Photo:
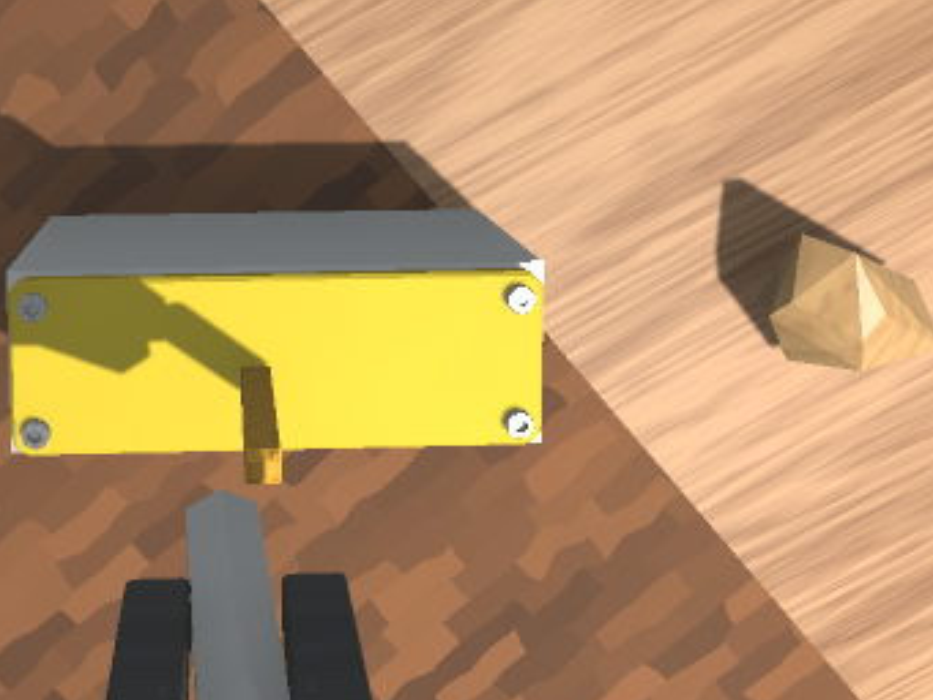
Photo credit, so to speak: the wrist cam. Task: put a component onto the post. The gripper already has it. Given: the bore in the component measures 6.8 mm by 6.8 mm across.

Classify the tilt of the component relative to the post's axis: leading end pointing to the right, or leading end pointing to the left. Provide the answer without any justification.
Left
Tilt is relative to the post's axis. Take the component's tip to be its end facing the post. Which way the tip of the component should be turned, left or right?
It should be turned to the right.
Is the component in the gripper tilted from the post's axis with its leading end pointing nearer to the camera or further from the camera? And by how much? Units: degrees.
Nearer, 12°
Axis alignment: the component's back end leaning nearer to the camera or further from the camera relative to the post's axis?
Further
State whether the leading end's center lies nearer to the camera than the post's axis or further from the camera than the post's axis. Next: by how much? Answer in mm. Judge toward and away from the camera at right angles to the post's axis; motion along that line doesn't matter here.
Further, 6.1 mm
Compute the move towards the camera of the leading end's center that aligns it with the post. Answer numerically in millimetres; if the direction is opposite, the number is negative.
+6.1
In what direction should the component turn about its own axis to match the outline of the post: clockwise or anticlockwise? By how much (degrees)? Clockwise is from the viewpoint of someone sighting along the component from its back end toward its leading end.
Clockwise, 1°
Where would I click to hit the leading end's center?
(221, 521)
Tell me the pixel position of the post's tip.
(263, 470)
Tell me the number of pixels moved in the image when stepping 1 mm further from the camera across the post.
5.6
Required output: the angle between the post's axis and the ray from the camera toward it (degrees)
31°
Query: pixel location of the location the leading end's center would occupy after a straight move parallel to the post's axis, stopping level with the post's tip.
(221, 506)
